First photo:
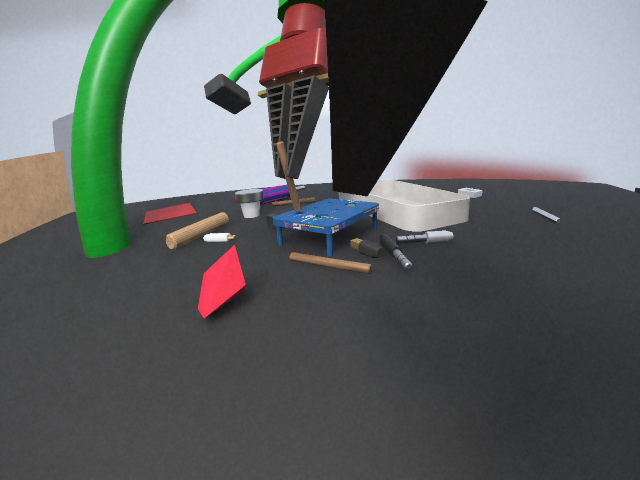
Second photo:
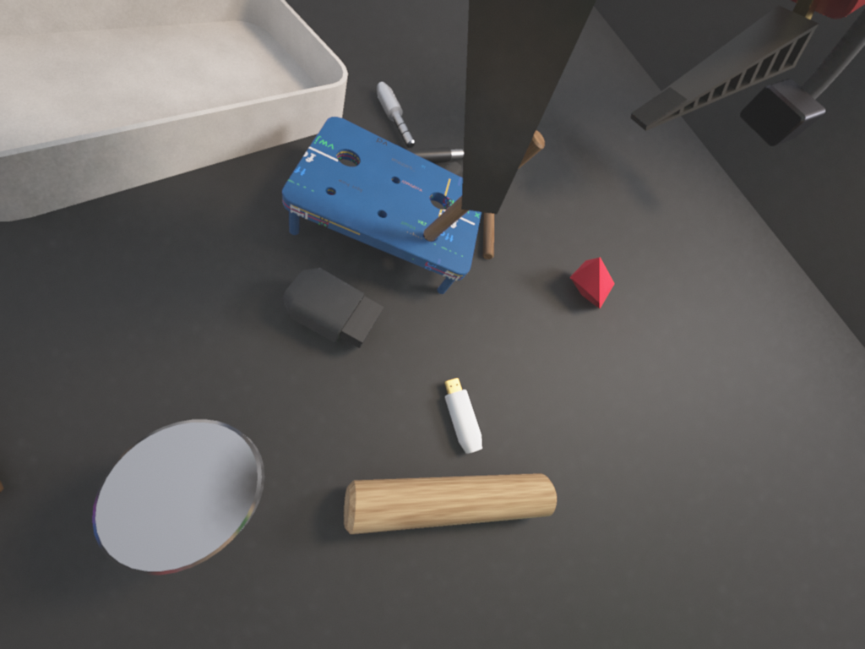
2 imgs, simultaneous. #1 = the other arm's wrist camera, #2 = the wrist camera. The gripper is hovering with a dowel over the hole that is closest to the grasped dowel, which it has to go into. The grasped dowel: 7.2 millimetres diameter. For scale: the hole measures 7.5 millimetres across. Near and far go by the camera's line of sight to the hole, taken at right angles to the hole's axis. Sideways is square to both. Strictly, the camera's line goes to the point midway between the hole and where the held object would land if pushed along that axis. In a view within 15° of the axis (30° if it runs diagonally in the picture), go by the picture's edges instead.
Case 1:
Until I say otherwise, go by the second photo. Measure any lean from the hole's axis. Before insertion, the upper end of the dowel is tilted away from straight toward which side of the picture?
Right
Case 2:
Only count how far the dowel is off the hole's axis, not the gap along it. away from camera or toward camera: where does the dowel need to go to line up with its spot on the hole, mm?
away from camera, 3 mm
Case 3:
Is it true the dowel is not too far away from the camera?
Yes
